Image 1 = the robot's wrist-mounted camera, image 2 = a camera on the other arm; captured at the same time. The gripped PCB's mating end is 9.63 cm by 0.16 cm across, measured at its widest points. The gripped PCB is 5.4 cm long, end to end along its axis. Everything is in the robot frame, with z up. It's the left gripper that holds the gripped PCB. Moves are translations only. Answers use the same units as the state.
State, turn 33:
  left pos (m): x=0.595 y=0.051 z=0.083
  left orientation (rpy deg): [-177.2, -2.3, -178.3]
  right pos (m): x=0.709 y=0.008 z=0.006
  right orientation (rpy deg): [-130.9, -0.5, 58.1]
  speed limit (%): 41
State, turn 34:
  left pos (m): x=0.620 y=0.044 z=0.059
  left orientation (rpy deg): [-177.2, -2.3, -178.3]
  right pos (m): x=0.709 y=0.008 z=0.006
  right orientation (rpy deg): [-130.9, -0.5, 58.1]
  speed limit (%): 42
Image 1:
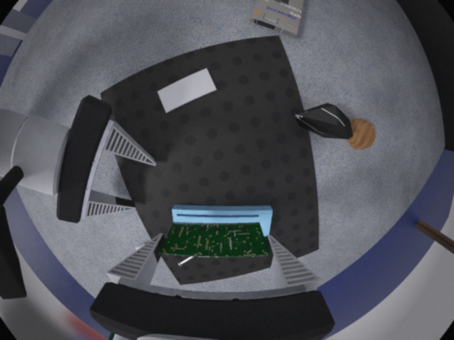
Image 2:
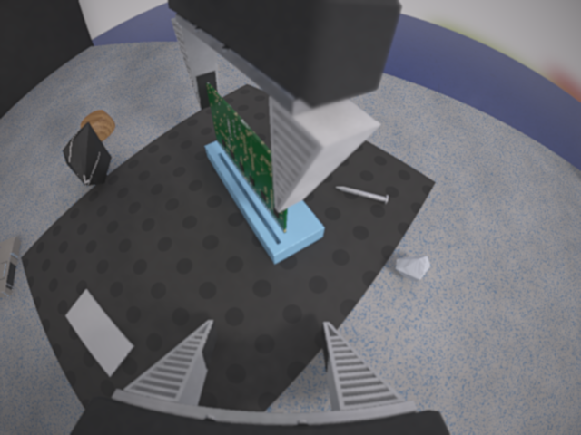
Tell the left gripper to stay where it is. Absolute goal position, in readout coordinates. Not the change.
x=0.620 y=0.044 z=0.059
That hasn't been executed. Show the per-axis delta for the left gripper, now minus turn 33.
x=0.025 y=-0.007 z=-0.024
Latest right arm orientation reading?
[-130.9, -0.5, 58.1]
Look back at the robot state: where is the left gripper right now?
x=0.620 y=0.044 z=0.059
